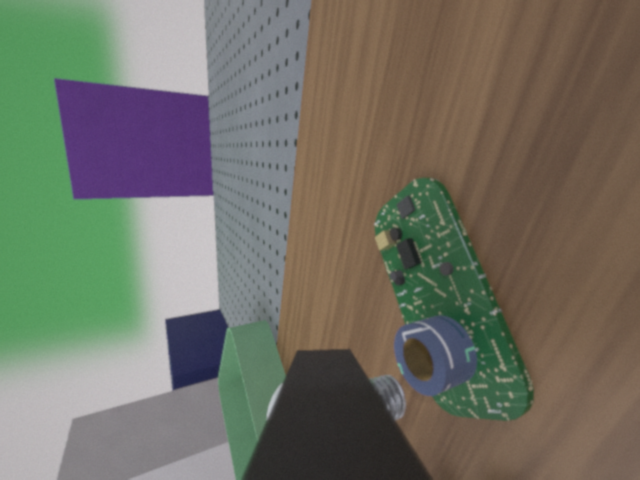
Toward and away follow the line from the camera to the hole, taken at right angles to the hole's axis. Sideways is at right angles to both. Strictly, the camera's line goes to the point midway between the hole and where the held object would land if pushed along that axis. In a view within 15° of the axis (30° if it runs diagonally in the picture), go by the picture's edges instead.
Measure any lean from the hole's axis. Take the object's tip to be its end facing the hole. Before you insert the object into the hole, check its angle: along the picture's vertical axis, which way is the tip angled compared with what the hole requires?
Down
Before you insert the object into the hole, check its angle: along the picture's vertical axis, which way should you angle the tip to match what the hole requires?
Up
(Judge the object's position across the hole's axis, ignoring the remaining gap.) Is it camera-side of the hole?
No.
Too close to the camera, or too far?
Too far.
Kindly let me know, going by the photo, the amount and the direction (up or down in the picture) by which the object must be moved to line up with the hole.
Up, 8.0 mm
